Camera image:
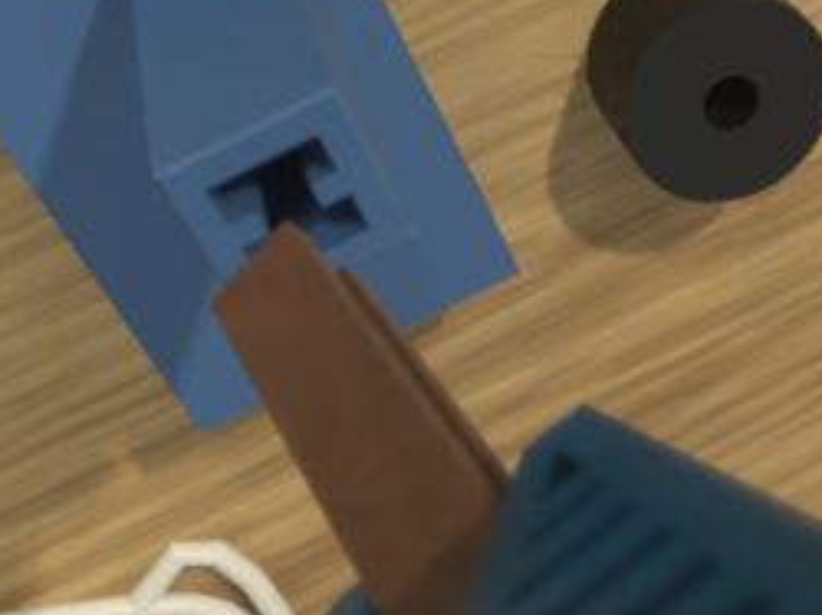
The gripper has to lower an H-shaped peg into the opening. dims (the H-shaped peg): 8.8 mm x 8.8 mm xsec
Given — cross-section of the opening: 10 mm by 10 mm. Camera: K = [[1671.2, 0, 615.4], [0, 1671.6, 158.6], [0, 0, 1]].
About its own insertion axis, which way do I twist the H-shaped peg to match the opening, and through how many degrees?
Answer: Clockwise, through 18 degrees.
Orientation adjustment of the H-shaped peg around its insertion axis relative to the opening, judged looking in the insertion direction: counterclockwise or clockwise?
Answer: clockwise
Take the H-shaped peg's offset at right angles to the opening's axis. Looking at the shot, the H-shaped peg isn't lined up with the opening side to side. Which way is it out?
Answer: Left
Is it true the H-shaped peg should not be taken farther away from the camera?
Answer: Yes
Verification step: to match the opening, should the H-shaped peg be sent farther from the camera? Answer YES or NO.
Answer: NO
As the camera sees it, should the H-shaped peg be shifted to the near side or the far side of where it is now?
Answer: the near side
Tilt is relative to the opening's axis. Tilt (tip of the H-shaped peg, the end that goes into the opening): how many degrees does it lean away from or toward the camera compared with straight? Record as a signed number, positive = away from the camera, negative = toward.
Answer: 3°
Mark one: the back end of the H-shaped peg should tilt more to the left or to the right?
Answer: left
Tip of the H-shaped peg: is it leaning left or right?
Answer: Left.
